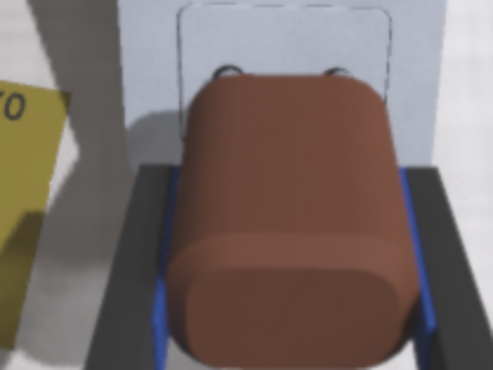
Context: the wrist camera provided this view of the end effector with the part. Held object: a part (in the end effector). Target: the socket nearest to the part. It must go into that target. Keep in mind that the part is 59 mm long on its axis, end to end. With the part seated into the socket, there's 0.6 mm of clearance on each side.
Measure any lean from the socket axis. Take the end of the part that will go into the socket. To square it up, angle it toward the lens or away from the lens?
Away from the lens
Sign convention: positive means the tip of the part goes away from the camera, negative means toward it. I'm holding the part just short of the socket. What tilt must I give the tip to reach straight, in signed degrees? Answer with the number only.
1.8
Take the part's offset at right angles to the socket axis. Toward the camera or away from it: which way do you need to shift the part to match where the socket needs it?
Away
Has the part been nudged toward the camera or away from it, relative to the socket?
Toward it
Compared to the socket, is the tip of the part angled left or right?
Left.
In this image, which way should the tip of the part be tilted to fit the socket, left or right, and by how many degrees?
Right, 2.1 degrees
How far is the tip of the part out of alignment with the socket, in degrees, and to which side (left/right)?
2.1 degrees, left
